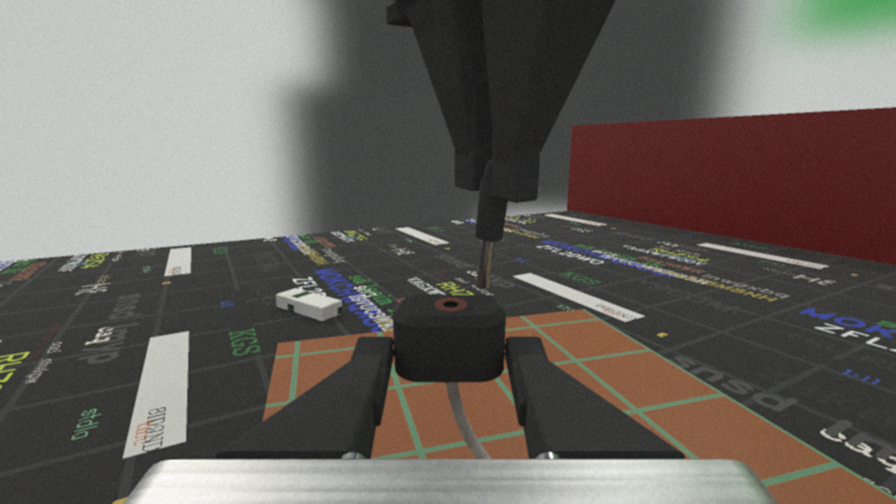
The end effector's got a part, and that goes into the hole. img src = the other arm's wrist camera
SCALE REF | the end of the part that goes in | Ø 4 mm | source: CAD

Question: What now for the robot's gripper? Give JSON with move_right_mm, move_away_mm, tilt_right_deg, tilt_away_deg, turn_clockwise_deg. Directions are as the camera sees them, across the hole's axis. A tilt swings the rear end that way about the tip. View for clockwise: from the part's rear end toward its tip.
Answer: {"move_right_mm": -9.4, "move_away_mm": -7.2, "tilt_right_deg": -4, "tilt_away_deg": 12, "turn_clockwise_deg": 0}
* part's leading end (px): [482, 287]
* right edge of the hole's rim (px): [458, 304]
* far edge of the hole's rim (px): [451, 301]
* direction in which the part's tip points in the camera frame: [-0.07, 0.87, 0.49]
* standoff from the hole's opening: 2.7 mm
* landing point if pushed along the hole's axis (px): [482, 295]
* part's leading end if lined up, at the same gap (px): [450, 296]
